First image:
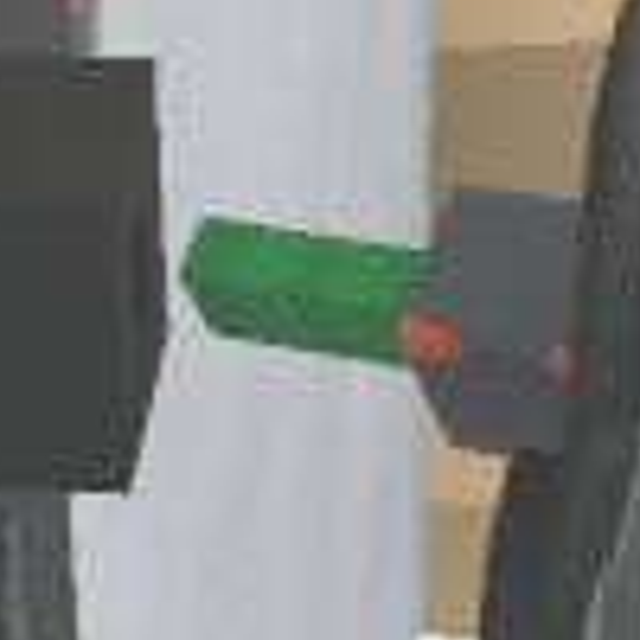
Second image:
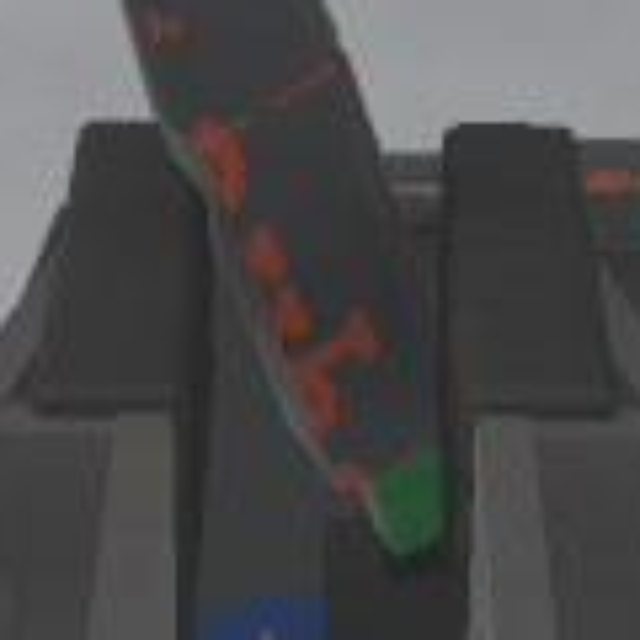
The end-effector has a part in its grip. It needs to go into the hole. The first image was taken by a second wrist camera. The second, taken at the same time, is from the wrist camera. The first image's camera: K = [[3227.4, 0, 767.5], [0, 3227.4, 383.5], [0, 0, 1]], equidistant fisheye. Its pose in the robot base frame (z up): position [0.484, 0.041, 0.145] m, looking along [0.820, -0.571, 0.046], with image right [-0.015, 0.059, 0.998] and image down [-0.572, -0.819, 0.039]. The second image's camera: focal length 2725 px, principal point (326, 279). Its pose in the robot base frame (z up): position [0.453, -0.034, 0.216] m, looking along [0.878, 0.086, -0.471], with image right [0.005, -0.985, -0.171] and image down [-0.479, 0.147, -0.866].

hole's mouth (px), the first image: (141, 274)
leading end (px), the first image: (205, 275)
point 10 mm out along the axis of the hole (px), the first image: (409, 285)
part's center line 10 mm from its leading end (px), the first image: (452, 316)
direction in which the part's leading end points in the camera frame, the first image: [-0.95, -0.16, 0.28]
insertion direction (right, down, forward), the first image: [-1.00, -0.04, -0.05]
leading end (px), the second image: (419, 524)
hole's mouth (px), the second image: (428, 557)
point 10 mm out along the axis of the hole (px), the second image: (401, 411)
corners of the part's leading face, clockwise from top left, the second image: (377, 530), (439, 490), (462, 519), (399, 558)
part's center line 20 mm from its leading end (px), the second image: (334, 302)
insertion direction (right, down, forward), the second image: [0.17, 0.87, 0.47]
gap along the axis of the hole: 2 mm
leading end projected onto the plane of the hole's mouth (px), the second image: (426, 559)
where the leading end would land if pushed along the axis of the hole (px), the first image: (141, 273)

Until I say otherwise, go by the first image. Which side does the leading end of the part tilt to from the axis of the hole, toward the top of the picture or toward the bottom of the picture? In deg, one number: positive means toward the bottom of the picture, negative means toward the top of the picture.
-6

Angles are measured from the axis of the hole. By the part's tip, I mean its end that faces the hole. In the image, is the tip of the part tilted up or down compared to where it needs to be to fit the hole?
up

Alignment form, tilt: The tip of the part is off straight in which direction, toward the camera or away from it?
The tip is off straight by 19° away from the camera.

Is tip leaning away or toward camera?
away

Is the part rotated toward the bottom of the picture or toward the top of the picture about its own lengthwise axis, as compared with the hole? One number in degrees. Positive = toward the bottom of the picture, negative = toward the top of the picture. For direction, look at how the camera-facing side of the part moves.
26

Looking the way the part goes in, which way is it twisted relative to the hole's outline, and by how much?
Counterclockwise, 26°

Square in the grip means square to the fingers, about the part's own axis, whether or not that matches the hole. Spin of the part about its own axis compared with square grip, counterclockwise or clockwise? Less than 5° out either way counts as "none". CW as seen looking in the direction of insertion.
counterclockwise

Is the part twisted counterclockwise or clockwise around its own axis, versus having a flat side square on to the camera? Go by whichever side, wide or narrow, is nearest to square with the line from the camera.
clockwise

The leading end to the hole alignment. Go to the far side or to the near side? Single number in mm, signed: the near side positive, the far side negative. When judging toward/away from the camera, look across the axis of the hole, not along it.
0

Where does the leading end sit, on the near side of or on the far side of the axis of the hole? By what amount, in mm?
0 mm

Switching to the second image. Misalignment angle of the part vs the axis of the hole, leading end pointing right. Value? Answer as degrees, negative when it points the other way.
6

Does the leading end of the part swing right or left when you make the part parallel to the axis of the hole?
left
